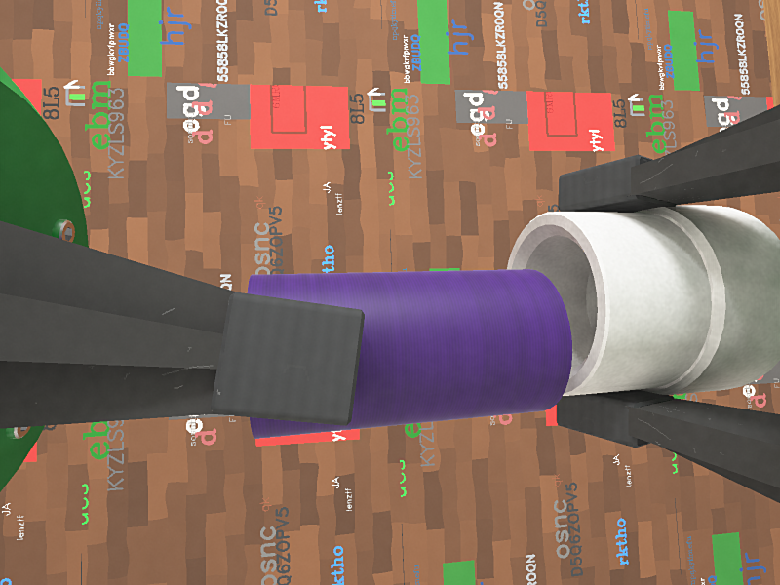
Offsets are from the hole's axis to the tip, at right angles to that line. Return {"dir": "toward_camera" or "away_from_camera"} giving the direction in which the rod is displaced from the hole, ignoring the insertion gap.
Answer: {"dir": "toward_camera"}
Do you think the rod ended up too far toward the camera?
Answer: Yes
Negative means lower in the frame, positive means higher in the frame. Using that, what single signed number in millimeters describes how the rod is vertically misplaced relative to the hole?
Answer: -6.4 mm
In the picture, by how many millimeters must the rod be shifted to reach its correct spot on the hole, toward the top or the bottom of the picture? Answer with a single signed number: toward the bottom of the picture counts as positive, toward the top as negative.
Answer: -6.4 mm
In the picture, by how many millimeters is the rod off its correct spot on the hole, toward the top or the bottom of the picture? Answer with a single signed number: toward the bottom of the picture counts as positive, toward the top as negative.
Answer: +6.4 mm
